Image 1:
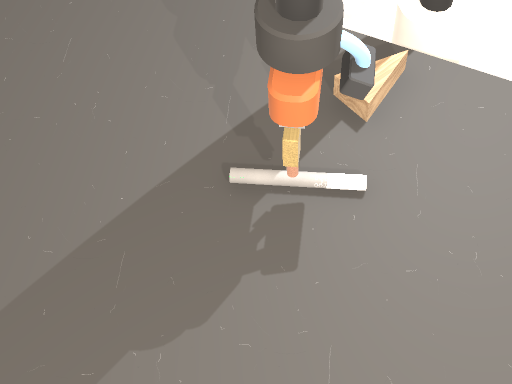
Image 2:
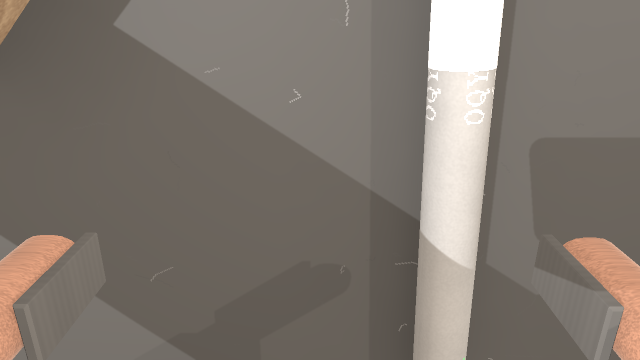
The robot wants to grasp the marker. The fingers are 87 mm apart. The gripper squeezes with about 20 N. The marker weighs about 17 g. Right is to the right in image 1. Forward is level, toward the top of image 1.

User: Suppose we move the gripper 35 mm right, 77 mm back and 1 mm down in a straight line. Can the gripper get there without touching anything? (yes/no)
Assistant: yes
